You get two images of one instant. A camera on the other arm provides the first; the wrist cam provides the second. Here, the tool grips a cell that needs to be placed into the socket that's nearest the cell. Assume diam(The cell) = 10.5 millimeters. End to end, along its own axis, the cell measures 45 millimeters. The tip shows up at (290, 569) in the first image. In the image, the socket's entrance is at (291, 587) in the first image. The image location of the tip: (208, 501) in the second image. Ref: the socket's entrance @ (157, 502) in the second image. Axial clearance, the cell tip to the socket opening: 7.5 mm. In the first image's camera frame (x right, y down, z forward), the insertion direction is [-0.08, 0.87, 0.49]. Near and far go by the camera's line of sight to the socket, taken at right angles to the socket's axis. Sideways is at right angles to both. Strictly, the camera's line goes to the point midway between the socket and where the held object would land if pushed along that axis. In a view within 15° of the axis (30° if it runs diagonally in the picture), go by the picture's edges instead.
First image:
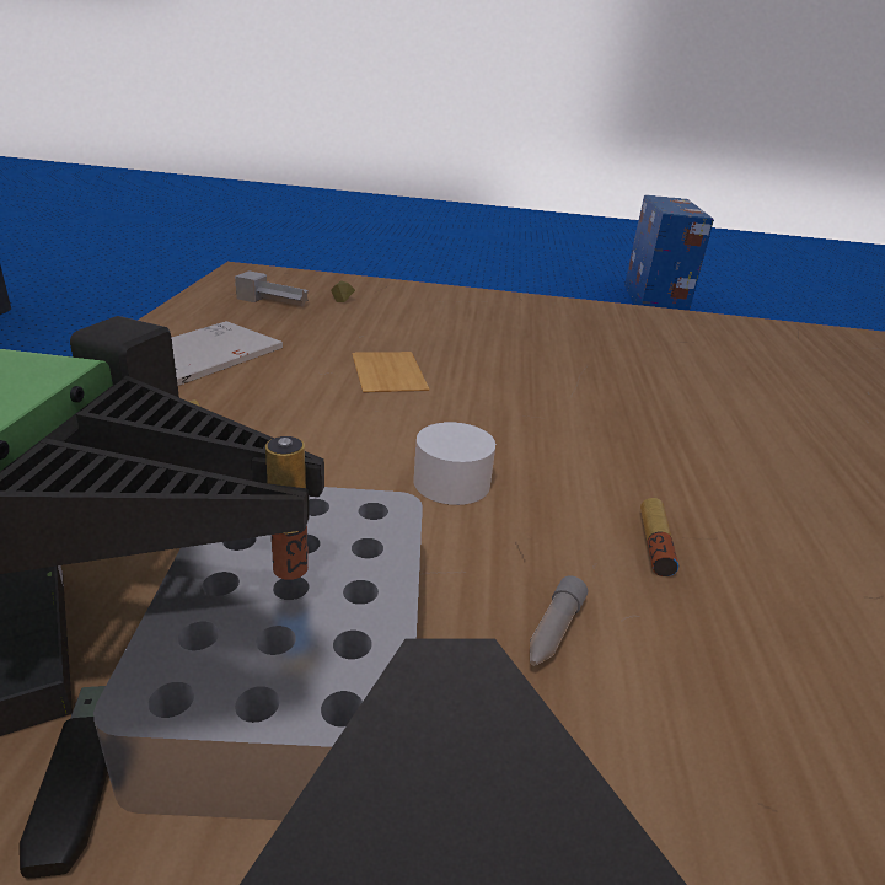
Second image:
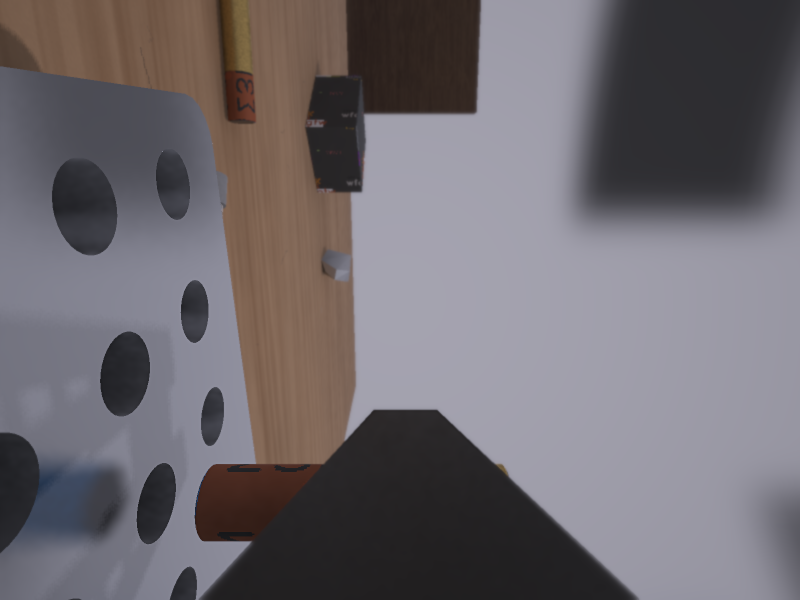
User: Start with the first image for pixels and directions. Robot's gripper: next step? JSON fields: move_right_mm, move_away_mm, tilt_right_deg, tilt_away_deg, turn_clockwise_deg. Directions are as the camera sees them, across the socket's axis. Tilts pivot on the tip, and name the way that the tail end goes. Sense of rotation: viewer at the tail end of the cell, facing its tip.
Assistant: {"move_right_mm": -0.1, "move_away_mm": 0.0, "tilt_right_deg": 0, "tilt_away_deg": 0, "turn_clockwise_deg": 0}
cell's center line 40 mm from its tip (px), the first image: (285, 457)
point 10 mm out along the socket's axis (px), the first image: (290, 562)
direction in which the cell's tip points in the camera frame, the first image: [-0.08, 0.87, 0.49]
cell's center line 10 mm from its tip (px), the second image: (276, 501)
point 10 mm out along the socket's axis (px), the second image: (225, 502)
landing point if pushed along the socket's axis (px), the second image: (158, 501)
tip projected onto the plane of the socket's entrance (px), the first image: (291, 587)
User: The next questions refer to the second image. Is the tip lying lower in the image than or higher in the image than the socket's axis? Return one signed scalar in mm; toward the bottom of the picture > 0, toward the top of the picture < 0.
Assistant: 0
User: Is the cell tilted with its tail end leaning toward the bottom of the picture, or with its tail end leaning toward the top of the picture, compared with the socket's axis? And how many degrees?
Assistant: up, 0.1°
